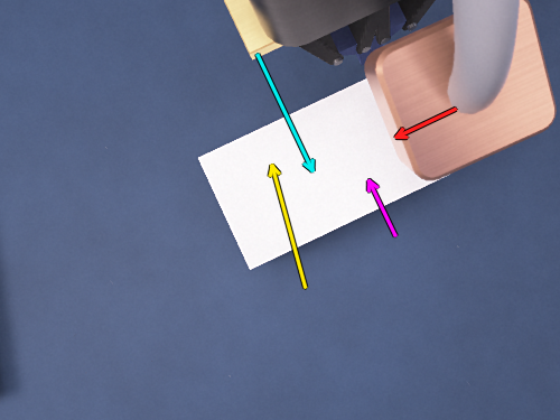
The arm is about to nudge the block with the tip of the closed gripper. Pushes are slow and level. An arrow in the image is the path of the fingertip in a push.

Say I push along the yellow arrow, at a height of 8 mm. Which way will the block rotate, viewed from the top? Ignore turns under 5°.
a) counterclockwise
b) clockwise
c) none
b

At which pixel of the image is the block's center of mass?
(328, 170)

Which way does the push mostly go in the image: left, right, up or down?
up

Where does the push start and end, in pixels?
From (305, 287) to (272, 165)
